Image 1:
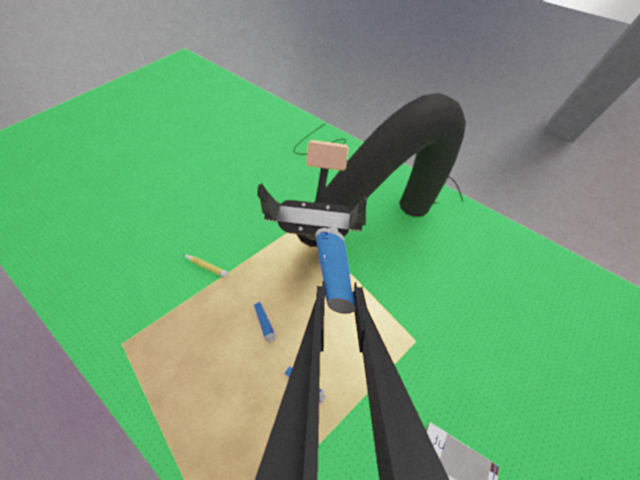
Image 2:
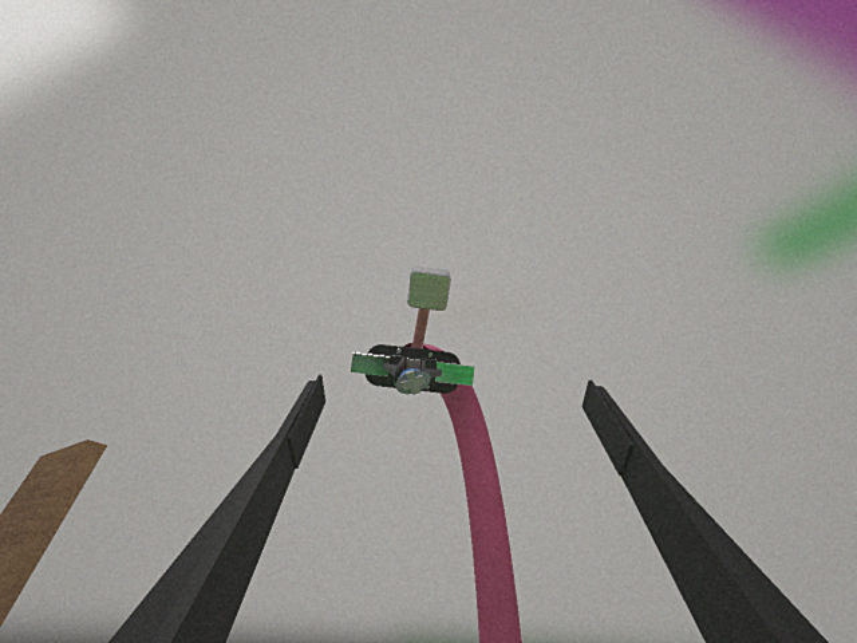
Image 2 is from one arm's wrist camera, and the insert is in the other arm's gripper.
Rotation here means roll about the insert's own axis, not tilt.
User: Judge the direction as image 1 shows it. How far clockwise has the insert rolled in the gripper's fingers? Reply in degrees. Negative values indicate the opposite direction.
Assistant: 25
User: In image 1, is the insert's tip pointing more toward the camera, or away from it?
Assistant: away
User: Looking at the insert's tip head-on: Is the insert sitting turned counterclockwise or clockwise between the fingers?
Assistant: counterclockwise
